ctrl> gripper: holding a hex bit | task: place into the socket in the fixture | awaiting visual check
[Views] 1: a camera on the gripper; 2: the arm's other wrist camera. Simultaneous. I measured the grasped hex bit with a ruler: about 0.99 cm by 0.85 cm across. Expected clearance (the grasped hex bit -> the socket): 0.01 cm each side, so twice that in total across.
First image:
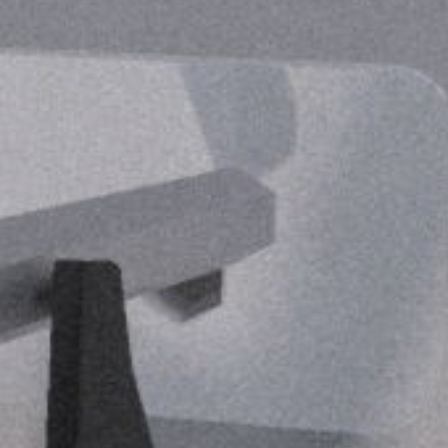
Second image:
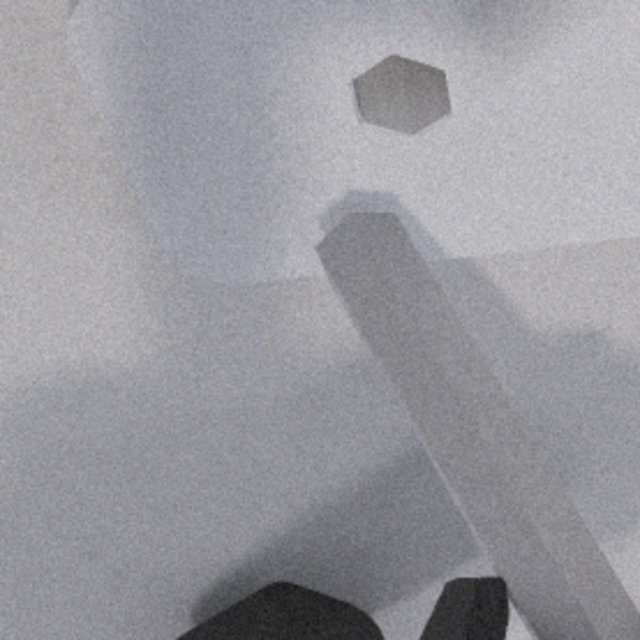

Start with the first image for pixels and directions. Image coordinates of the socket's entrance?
(181, 279)

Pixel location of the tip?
(238, 214)

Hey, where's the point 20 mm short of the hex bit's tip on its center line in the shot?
(143, 241)

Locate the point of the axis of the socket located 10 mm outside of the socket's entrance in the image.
(168, 297)

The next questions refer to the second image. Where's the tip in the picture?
(358, 242)

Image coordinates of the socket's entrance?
(403, 99)

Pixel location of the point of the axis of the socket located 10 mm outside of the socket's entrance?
(412, 176)

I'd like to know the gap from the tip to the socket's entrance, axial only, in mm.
9

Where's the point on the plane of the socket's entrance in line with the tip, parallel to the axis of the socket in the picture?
(352, 174)

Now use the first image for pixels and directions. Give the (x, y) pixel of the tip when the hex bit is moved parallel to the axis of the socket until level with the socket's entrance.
(247, 201)

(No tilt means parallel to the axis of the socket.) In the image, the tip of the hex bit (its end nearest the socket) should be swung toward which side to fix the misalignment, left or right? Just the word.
left

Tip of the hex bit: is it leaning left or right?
Right.

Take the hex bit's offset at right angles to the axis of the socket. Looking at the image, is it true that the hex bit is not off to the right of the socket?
No

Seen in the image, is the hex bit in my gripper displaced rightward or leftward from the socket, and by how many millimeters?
Rightward, 7 mm

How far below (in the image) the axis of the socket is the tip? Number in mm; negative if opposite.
-9

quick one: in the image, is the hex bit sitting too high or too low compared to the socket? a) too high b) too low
a

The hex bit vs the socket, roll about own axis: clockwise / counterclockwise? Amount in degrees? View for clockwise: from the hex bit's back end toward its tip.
2.9° counterclockwise

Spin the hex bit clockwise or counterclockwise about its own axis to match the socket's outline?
clockwise

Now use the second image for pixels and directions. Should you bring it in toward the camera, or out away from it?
In toward the camera

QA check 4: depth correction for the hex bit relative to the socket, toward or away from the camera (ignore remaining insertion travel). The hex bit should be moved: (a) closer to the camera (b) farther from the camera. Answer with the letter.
a
